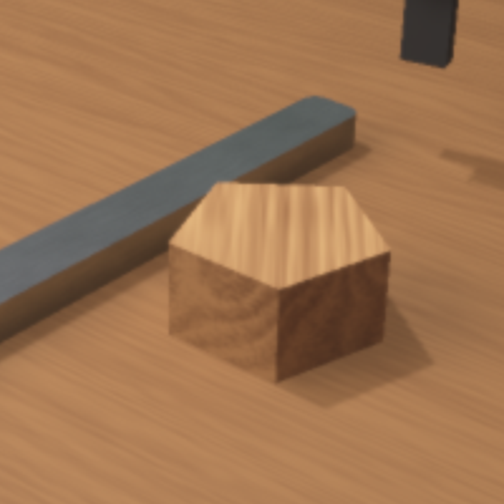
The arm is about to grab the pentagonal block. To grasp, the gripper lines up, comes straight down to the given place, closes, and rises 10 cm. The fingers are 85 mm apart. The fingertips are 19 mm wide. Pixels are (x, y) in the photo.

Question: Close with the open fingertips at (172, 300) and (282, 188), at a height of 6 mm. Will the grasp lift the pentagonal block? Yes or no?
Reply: No
